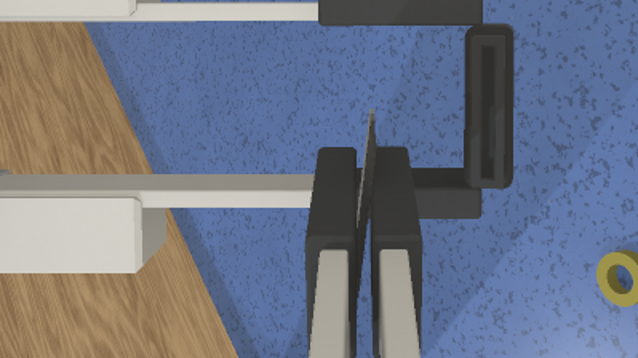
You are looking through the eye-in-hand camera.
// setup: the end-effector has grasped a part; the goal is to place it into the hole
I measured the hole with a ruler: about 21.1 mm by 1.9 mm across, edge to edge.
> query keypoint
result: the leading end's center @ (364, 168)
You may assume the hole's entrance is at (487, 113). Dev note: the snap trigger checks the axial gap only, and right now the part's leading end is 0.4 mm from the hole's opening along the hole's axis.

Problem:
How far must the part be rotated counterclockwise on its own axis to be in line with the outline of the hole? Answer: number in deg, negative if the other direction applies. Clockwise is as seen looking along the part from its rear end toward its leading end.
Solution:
7
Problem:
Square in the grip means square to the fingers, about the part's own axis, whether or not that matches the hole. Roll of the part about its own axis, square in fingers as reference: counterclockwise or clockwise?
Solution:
Clockwise
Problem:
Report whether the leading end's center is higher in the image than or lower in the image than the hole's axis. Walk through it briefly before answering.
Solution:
Leading end at (364, 168), hole at (487, 113)
Gap along the axis ≈ 0.4 mm
Pushed straight in, it lands at (365, 167)
Its miss has a component of 58.4 px down in the image
Scale that way ≈ 6.1 px/mm
Offset = 58.4 / 6.1 = 9.6 mm
So: Lower
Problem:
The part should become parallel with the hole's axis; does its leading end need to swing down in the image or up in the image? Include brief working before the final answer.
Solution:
Leading end at (364, 168)
20 mm back along its center line: (365, 205)
If it were straight, that would be at (337, 199)
The difference has a component of 5.5 px down in the image
At about 7.12 px/mm, that's 5.5 / 7.12 = 0.8 mm
Its rear end leans asin(0.8 / 20) = 2° that way, so its leading end points up in the image
So: Down
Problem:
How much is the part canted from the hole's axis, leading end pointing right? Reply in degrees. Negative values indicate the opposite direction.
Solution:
-11
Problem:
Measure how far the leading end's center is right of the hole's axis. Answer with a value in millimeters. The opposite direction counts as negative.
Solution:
-19.9
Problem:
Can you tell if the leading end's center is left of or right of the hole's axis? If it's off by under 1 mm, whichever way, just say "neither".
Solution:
Left
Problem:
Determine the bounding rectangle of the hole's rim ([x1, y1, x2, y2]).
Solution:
[481, 47, 494, 178]
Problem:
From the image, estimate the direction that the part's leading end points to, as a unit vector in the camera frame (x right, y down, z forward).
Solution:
[-0.03, -0.11, 0.99]
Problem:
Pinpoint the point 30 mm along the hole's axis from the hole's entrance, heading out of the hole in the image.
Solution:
(481, 148)
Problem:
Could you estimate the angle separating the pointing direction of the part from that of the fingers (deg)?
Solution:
8°
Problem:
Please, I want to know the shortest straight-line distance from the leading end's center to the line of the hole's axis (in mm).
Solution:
22.1 mm
